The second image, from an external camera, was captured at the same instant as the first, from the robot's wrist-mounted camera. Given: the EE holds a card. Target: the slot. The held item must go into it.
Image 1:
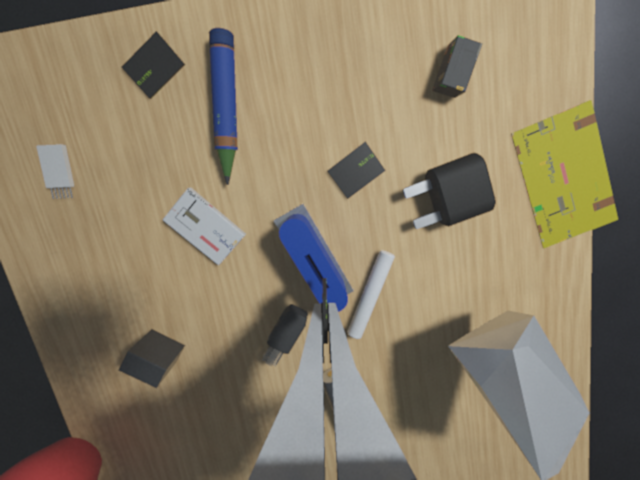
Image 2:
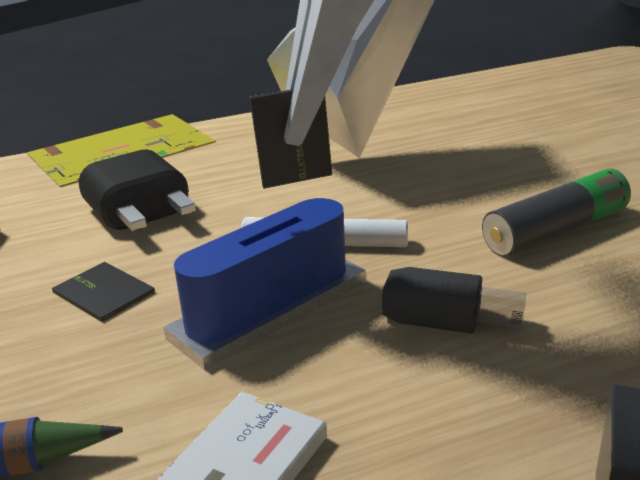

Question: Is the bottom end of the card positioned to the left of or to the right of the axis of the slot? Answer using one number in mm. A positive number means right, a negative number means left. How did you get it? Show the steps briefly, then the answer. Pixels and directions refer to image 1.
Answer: Leading end at [325, 297], slot at [316, 272]
Gap along the axis ≈ 14.9 mm
Pushed straight in, it lands at [324, 288]
Its miss has a component of 7.2 px right
Scale that way ≈ 1.59 px/mm
Offset = 7.2 / 1.59 = 4.5 mm
=> +4.5

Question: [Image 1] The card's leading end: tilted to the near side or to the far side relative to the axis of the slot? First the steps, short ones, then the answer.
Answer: If it were straight, the card would be seen about 23° from end-on
It's seen about 20° from end-on
Its back end leans 23 - 20 = 3° to the near side, so its leading end points to the far side
=> Far side

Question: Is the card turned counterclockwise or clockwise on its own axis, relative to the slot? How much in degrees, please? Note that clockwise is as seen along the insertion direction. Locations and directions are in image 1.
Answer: Clockwise, 28 degrees

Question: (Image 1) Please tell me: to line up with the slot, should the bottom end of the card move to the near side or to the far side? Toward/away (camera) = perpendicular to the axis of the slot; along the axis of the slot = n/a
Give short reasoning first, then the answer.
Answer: Image 1: leading end at [325, 297], slot at [316, 272]
Image 2: leading end at [297, 181], slot at [272, 230]
Let g be the gap along the axis, d the offset away from image 1's camera, and s the offset to the right in image 1
s ≈ 4.5 mm
In image 1 it looks 14.8 mm out along the axis: 0.31 g + 0.95 d - 0.04 s = 14.8
In image 2 it looks 16.0 mm out along the axis: 0.88 g + 0.07 d + 0.47 s = 16.0
Solving: g = 14.9 mm, d = 10.9 mm
=> Near side
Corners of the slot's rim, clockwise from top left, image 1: [304, 256], [309, 253], [329, 287], [324, 290]
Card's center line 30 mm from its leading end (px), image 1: [325, 319]
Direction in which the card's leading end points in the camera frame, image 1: [0.02, -0.16, 0.99]
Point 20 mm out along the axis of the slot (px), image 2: [267, 177]
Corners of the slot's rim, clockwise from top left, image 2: [238, 242], [297, 216], [303, 219], [245, 246]
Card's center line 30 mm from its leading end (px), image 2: [287, 97]
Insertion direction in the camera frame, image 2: [0.05, 0.87, 0.49]
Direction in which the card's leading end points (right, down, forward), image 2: [0.09, 0.85, 0.52]
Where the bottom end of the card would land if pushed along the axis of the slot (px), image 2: [300, 219]

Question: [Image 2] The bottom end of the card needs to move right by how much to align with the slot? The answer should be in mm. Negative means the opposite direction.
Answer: -10.0
